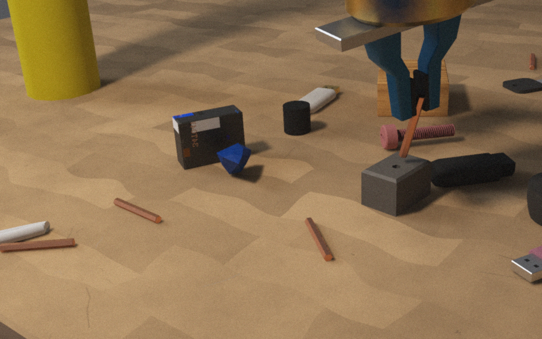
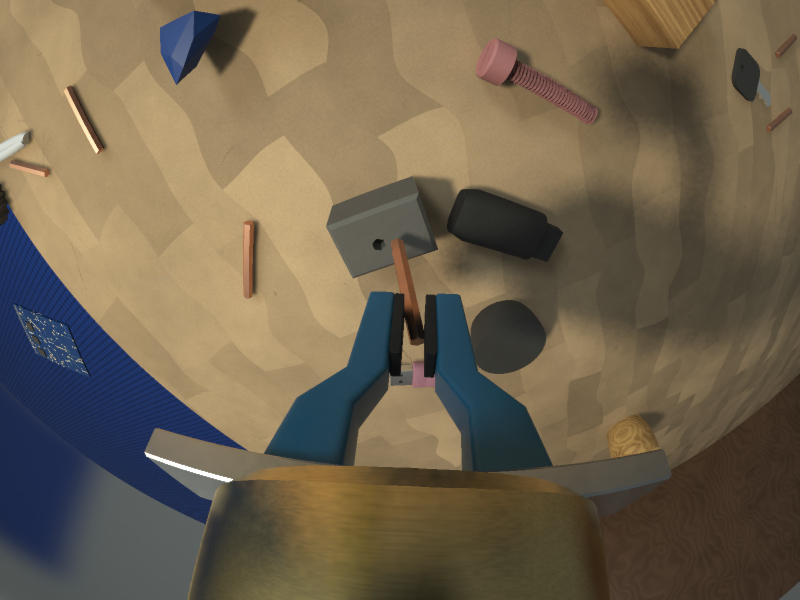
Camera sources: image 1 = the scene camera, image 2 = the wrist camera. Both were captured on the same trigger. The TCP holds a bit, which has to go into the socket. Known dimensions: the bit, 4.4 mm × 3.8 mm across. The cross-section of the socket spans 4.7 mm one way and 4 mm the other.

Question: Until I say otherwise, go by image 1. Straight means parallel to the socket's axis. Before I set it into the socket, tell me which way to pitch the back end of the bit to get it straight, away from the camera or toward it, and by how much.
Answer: Away from the camera by 10°
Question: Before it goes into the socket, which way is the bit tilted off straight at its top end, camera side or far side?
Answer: Camera side
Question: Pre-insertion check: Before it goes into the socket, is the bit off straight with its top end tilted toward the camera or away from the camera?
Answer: Its top end is tilted 10° toward the camera.
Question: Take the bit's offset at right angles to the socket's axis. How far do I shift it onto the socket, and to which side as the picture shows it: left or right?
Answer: 3.2 mm to the left
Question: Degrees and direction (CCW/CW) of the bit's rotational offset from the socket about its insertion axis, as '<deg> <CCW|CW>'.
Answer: 20 CW
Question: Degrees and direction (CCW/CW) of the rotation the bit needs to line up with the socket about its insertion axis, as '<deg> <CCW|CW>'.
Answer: 20 CCW
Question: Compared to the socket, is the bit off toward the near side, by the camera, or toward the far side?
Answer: Toward the far side, 5.3 mm.
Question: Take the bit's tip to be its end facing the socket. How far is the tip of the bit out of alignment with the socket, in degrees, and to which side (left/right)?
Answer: 13 degrees, left
